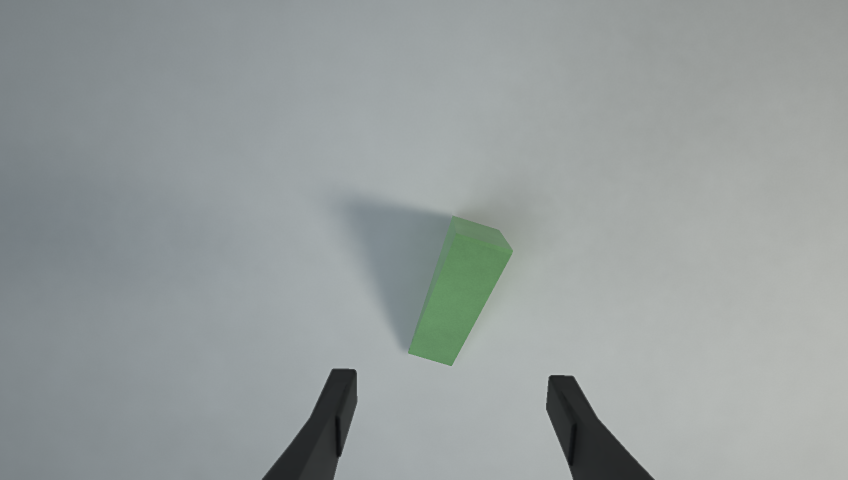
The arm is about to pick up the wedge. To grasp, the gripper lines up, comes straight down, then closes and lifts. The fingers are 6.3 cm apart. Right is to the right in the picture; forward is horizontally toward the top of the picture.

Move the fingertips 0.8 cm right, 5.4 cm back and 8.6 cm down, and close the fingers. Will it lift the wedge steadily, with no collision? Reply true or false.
false

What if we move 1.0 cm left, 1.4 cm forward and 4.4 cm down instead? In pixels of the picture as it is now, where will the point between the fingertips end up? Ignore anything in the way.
[424, 301]

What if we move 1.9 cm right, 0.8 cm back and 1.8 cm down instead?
[501, 383]

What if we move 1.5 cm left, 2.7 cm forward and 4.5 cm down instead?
[412, 270]

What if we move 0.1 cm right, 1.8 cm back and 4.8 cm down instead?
[449, 366]
